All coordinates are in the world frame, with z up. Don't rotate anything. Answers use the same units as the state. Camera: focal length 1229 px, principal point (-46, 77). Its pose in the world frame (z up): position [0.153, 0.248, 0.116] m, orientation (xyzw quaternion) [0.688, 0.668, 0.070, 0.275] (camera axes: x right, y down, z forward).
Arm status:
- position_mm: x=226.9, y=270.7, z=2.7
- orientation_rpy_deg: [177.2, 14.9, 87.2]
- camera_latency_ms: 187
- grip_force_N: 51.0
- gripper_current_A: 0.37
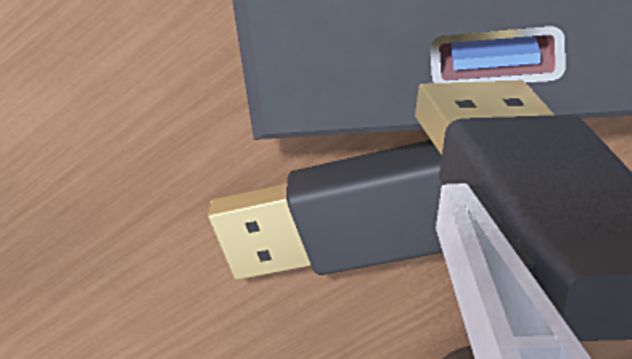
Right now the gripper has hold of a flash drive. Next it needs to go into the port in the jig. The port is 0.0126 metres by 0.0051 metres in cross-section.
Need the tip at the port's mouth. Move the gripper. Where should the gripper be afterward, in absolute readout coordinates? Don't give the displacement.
x=225.0, y=274.2, z=-4.1
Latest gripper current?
0.37 A
